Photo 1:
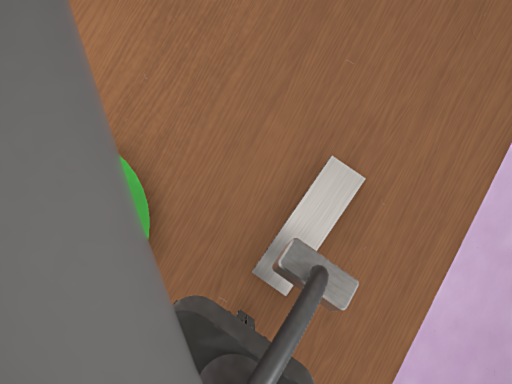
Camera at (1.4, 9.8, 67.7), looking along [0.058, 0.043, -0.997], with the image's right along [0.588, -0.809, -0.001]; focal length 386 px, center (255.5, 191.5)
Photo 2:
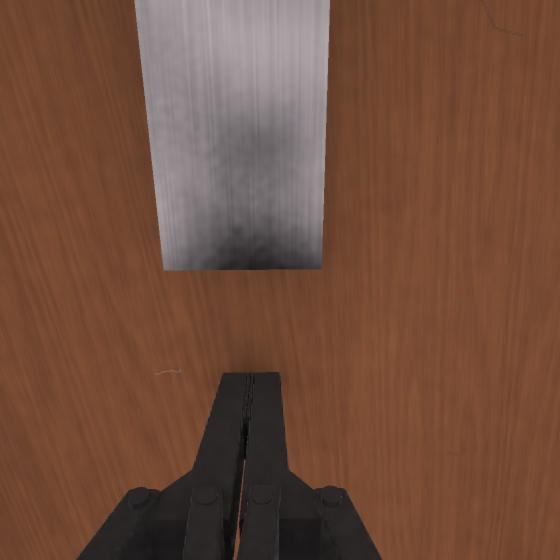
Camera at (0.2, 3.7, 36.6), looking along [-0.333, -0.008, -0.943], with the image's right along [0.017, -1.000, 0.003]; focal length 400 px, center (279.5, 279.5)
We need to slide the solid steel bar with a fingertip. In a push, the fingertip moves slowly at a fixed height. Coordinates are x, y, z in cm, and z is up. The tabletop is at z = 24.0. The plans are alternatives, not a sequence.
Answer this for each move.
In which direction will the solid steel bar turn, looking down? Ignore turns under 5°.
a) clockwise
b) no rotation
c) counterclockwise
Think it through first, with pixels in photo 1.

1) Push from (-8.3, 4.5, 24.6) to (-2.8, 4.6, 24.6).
Center of mass: (308, 224)
Path: (242, 320) to (271, 278)
The line of the push goes through the center of mass.
That leaves almost no lever to turn it.
Answer: b

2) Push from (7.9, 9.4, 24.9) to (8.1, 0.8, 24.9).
Center of mass: (308, 224)
Path: (293, 174) to (357, 219)
Looking along the push, its line passes 3.7 cm left of the center of mass.
Pushing on the left turns it clockwise.
Answer: a

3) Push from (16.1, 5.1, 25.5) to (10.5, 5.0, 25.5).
Center of mass: (308, 224)
Path: (368, 137) to (340, 179)
The line of the push goes through the center of mass.
That leaves almost no lever to turn it.
Answer: b
